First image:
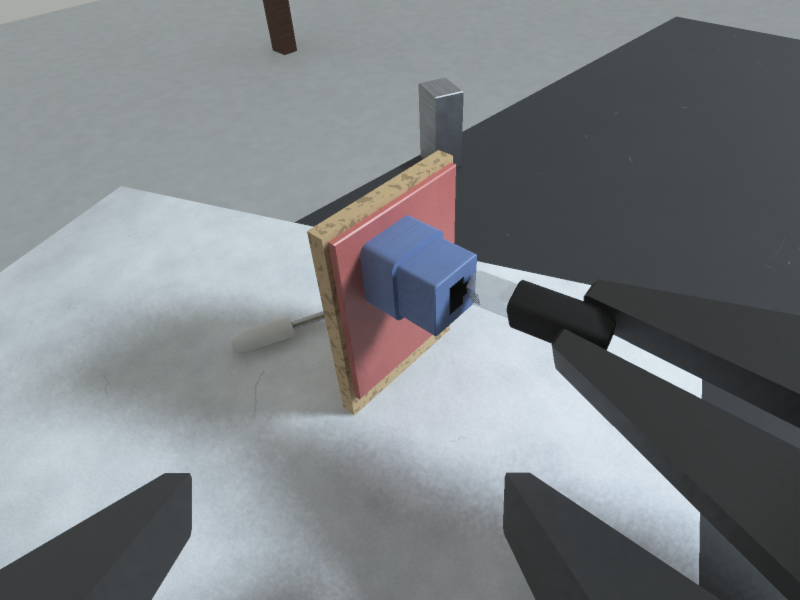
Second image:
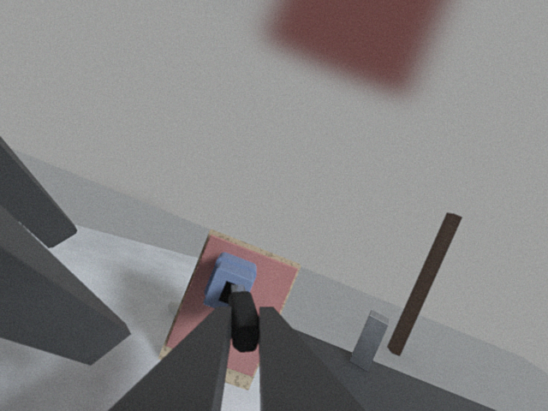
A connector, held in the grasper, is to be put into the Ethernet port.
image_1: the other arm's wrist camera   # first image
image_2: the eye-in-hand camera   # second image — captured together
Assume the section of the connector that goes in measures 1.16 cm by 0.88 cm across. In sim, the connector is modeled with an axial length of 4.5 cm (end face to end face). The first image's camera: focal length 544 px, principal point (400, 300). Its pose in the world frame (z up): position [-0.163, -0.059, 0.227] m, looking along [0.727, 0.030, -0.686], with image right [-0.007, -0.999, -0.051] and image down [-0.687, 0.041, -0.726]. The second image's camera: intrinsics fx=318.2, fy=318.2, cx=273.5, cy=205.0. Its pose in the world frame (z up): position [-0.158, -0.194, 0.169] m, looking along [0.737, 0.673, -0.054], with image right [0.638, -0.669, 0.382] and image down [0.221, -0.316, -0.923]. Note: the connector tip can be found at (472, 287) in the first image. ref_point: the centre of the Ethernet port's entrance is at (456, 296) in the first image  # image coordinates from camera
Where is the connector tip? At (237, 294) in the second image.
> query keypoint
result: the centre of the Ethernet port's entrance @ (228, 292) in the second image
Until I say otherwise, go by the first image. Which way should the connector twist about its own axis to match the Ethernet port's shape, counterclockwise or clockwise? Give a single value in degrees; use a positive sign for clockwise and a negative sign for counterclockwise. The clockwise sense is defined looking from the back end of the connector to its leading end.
21.2

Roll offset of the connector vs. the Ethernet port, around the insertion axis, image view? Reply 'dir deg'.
ccw 21.2

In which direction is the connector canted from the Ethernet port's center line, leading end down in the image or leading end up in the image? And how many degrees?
Down, 6.7 deg

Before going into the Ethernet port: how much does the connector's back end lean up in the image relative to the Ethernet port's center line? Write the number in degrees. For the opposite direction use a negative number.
6.7

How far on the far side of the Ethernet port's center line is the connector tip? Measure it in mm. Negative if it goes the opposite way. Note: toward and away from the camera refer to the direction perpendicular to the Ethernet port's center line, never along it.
1.6

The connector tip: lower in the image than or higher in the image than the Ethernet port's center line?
Higher

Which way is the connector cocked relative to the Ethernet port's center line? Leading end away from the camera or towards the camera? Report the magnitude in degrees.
Towards, 6.1 deg
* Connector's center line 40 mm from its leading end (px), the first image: (593, 332)
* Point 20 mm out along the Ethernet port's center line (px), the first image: (507, 324)
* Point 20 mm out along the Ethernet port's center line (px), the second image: (224, 307)
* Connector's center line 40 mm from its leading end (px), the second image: (246, 332)
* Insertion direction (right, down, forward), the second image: [-0.06, -0.08, 0.99]
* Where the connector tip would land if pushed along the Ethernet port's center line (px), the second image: (237, 292)
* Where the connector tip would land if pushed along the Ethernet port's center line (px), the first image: (465, 283)

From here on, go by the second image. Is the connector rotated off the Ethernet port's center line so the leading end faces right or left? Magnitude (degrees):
Left, 8.9 deg

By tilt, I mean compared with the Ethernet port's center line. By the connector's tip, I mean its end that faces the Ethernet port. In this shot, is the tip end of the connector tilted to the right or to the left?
It's tilted to the left.
